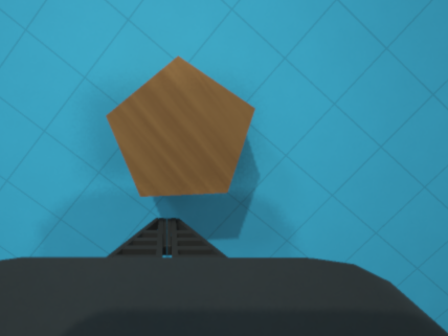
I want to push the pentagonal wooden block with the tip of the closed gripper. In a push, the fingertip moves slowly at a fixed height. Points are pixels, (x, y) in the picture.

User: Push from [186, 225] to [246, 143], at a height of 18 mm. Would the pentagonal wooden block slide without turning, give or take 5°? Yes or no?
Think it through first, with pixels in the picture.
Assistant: In the picture, it goes mostly up.
The center of mass is at [179, 130].
The push's line passes right of the center of mass.
Pushing up, right of the center of mass, turns it counterclockwise.
Answer: No
